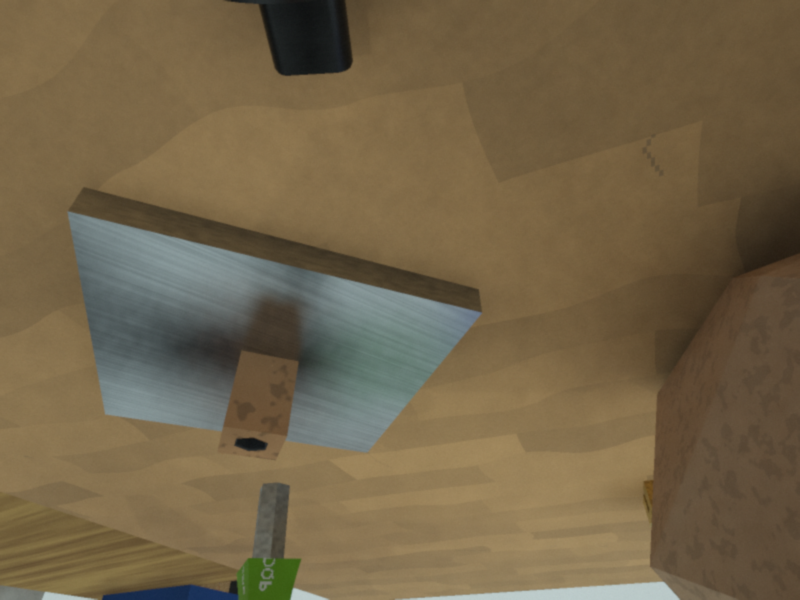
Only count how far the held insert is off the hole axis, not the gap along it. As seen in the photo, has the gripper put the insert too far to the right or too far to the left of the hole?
It has put it too far to the right.
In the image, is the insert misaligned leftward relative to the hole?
No
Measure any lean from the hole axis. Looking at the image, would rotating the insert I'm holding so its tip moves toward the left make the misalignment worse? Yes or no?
Yes
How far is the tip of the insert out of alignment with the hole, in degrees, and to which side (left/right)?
3 degrees, left
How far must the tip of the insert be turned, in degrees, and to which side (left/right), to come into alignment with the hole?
3 degrees, right
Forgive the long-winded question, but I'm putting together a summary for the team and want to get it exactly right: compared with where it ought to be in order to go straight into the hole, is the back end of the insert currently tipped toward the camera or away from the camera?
Away
